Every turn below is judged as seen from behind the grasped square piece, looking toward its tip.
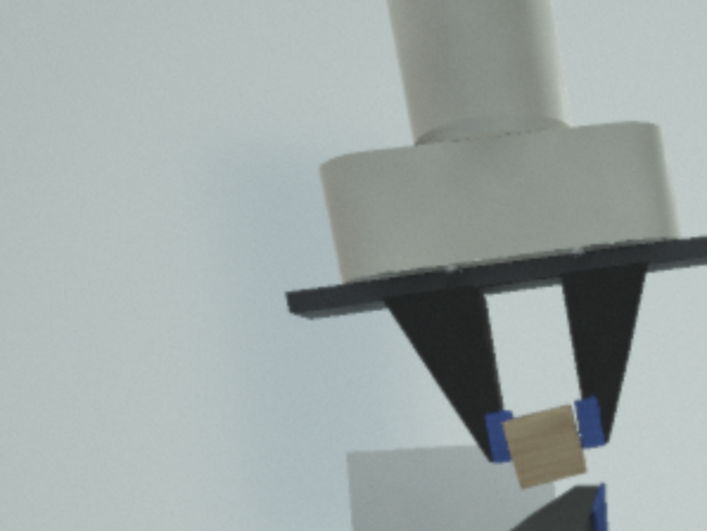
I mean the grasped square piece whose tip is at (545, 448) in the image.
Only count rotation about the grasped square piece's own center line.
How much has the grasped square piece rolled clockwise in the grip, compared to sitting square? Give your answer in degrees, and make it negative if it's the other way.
5.2
